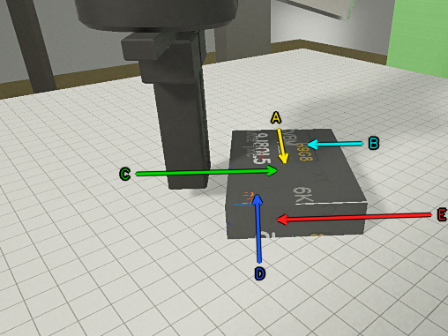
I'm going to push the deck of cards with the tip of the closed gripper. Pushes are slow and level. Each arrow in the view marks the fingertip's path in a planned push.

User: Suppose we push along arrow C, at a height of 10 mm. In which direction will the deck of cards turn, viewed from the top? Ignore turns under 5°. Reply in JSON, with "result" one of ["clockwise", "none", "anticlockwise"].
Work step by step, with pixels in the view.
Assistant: The push goes from (137, 173) to (275, 170).
In the view, it goes mostly right.
The center of mass is at (288, 174).
The push's line passes through the center of mass.
Pushing right, through the center of mass, slides it with almost no turn.
Answer: {"result": "none"}
